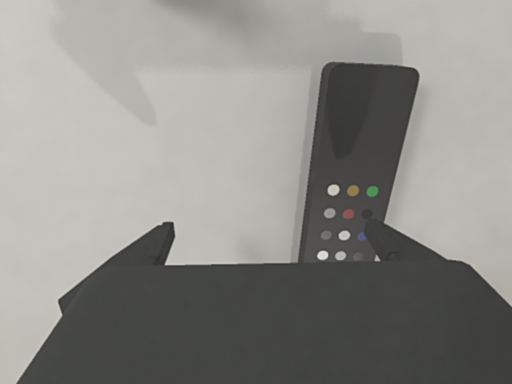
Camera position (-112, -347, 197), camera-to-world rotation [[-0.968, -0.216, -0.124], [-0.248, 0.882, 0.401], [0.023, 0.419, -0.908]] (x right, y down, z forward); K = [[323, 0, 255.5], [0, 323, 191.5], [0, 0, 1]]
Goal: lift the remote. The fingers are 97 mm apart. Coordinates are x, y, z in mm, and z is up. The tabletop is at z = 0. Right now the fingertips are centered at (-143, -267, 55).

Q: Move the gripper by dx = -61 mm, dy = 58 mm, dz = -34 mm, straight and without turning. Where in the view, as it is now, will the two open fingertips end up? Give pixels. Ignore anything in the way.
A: (260, 291) and (398, 288)

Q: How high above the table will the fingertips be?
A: 21 mm

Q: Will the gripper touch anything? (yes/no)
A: no

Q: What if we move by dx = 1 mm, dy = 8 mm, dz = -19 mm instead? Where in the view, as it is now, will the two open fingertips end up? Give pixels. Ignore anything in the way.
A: (176, 223) and (345, 220)

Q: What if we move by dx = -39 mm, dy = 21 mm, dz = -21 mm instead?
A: (240, 252) and (399, 249)

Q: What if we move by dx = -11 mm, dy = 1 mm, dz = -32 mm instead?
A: (204, 206) and (364, 203)

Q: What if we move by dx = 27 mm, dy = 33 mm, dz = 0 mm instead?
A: (114, 270) and (294, 266)

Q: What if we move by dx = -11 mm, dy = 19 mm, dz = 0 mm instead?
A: (190, 262) and (370, 259)

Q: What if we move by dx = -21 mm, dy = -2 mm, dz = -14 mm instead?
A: (219, 220) and (393, 218)

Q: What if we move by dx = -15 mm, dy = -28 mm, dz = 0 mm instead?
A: (215, 186) and (416, 183)
